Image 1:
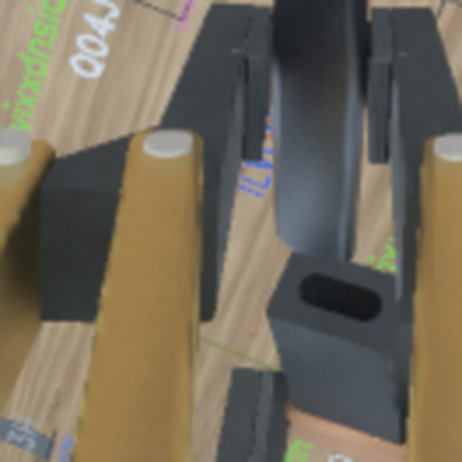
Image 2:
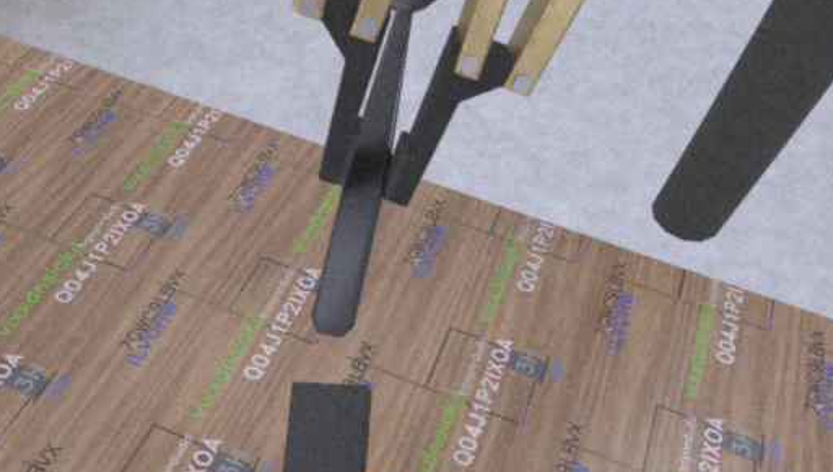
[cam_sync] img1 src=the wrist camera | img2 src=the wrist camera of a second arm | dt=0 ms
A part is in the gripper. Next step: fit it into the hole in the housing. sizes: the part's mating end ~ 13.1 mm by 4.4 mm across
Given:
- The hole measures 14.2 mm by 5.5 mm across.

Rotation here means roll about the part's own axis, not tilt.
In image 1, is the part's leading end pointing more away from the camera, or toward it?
Away

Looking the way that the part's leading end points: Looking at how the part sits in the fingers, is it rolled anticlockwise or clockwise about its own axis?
Clockwise

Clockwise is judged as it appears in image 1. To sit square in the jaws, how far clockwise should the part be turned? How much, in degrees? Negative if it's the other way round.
-22

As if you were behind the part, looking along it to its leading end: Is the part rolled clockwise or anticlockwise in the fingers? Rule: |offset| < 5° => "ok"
Clockwise
